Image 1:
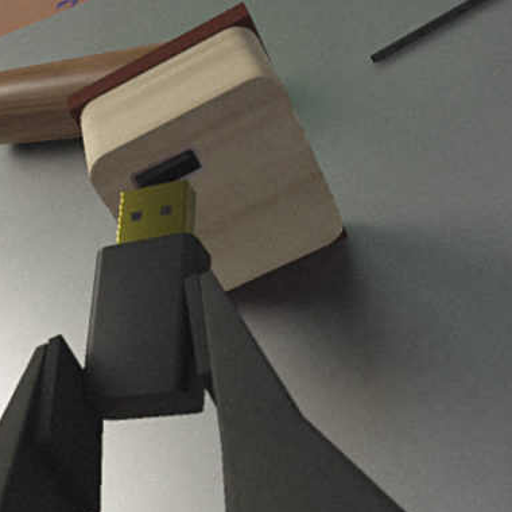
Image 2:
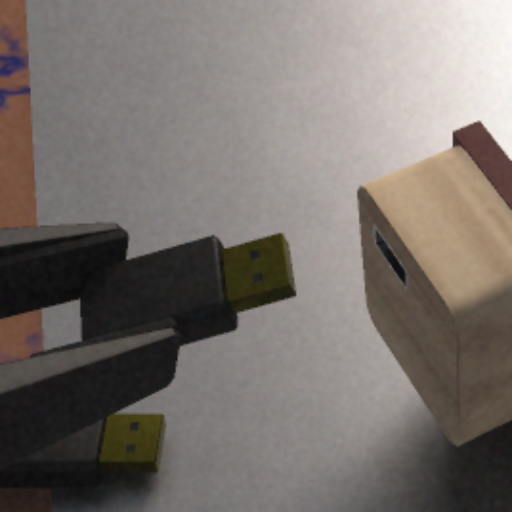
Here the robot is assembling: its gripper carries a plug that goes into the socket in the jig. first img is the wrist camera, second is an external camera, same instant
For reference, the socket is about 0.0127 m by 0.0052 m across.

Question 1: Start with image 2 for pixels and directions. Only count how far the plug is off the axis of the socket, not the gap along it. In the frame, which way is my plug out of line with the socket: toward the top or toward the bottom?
top

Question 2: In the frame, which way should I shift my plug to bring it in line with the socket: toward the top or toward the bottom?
bottom

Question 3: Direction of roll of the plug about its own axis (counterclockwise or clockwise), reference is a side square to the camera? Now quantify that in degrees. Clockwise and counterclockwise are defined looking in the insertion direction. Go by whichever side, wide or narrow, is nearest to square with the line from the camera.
Counterclockwise, 35.8°

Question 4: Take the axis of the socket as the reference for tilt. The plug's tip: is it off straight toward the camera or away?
Toward, by 22.4°.

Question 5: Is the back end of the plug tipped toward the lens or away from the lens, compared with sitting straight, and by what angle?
Away from the lens, 22.4°

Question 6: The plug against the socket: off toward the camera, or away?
toward the camera

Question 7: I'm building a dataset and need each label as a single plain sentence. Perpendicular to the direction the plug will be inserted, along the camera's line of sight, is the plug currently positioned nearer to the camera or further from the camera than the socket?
It is positioned nearer to the camera.
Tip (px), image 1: [158, 192]
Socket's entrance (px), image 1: [167, 172]
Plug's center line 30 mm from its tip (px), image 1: [146, 353]
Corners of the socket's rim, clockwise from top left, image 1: [133, 177], [191, 147], [202, 167], [145, 196]
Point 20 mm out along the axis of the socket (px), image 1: [185, 233]
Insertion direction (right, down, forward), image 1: [-0.11, -0.64, 0.76]
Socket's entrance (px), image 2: [390, 257]
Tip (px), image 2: [289, 263]
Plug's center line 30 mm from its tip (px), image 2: [134, 308]
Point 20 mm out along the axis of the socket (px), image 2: [297, 298]
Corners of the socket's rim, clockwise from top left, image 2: [375, 227], [405, 271], [406, 287], [376, 243]
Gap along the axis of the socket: 20.6 mm
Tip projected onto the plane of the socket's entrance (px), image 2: [388, 221]
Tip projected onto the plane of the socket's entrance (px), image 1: [143, 130]
